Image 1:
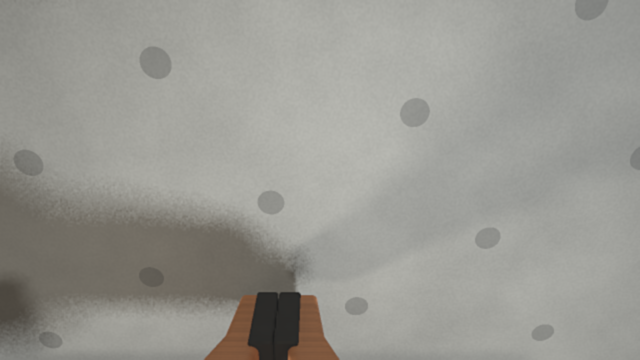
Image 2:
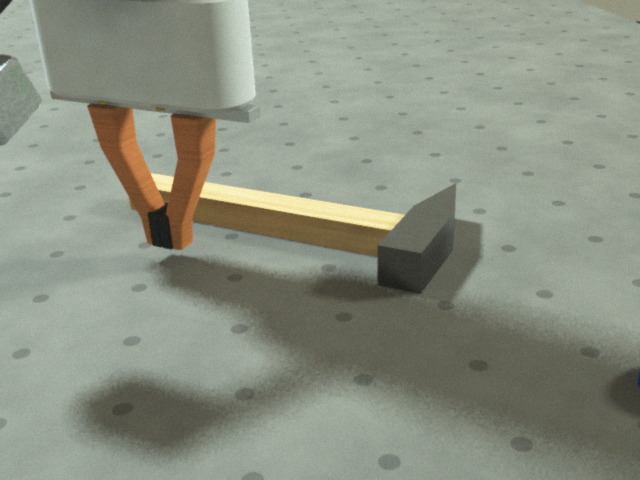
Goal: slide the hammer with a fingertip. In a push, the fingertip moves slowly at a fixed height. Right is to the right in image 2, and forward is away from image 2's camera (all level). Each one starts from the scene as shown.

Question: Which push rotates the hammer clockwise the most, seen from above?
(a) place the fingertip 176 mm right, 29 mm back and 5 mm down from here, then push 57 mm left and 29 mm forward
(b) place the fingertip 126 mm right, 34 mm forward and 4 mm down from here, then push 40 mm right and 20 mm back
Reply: (b)

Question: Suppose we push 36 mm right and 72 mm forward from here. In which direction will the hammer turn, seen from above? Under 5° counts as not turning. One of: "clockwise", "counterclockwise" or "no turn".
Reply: clockwise

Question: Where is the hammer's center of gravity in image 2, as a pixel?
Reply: (402, 235)

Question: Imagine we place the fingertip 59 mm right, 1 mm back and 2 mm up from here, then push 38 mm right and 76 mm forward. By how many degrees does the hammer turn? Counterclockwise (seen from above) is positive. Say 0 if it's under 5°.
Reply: -50

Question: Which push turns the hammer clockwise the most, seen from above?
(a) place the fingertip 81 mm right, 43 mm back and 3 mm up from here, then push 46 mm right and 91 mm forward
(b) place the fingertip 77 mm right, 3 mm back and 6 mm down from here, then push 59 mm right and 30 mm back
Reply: (a)

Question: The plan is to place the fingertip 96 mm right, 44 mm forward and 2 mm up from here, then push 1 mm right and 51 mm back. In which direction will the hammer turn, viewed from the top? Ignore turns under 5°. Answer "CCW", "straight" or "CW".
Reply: CCW

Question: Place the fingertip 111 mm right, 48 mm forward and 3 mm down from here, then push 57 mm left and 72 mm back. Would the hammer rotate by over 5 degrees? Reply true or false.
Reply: true
